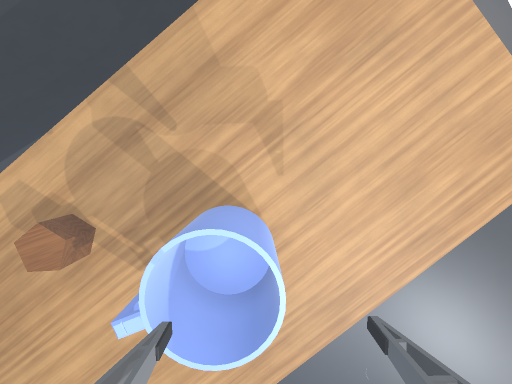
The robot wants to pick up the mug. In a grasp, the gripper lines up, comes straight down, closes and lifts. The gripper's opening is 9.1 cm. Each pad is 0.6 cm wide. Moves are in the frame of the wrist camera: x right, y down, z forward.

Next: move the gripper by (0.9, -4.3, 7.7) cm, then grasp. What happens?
A finger hits the mug on the way in.
